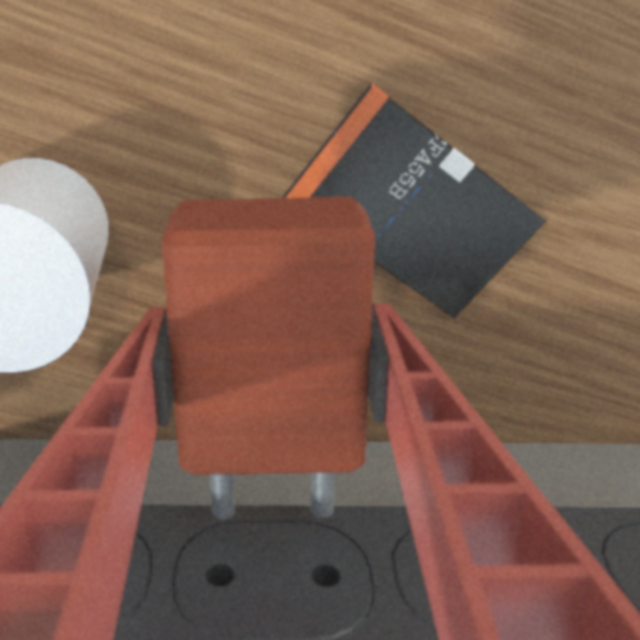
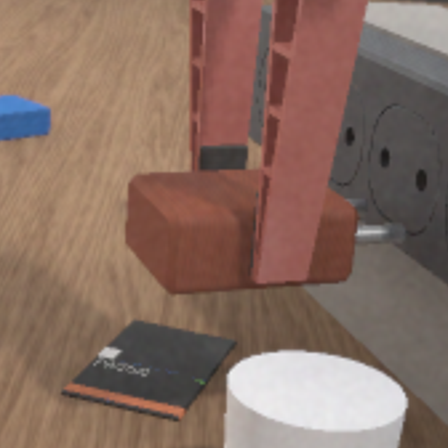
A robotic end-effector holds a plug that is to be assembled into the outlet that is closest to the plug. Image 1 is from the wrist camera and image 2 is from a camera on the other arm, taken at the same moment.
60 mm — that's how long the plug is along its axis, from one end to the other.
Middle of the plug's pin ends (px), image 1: [272, 512]
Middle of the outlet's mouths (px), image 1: [273, 575]
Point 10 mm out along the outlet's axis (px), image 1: [274, 532]
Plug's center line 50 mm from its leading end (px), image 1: [268, 273]
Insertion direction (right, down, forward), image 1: [-0.02, 0.90, 0.44]
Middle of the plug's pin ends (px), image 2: [383, 219]
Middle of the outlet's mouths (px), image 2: [402, 168]
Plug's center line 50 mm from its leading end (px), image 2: [189, 230]
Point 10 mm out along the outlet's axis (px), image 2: [364, 168]
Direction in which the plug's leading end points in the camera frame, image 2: [0.94, -0.03, 0.34]
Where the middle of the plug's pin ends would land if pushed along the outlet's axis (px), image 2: [394, 219]
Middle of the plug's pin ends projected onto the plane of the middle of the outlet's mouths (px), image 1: [272, 525]

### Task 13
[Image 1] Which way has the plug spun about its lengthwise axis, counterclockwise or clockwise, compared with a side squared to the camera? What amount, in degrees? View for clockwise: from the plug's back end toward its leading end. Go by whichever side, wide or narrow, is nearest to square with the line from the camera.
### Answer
0.0°

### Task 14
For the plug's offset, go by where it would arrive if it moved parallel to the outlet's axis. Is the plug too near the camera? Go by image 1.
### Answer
No

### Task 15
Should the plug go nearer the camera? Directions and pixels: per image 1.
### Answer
Yes

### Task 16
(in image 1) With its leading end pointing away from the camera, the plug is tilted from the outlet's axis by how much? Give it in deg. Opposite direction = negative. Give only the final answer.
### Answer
-1.3
